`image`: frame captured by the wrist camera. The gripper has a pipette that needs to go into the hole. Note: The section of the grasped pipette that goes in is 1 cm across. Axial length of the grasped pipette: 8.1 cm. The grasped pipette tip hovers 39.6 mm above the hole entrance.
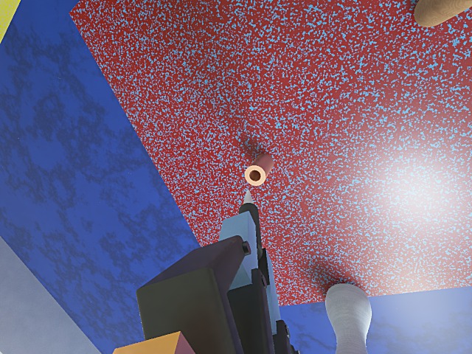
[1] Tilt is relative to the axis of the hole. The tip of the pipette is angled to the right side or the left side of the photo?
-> It is angled to the left side.

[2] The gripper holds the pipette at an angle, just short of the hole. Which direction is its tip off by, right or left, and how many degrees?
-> Left, 16.2 degrees

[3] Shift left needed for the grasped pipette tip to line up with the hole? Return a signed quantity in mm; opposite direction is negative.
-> +4.4

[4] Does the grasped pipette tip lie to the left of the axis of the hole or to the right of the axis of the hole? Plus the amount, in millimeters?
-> 4.4 mm right

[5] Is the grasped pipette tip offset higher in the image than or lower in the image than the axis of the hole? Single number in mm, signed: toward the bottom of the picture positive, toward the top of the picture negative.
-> -1.9
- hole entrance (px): (255, 175)
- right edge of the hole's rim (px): (260, 176)
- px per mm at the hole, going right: 1.0
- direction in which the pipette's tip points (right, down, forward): [0.05, -0.36, 0.93]
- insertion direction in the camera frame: [0.32, -0.36, 0.87]
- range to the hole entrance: 23.9 cm
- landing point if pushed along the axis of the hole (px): (259, 174)
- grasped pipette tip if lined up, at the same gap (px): (242, 192)
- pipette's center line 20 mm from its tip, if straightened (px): (240, 201)
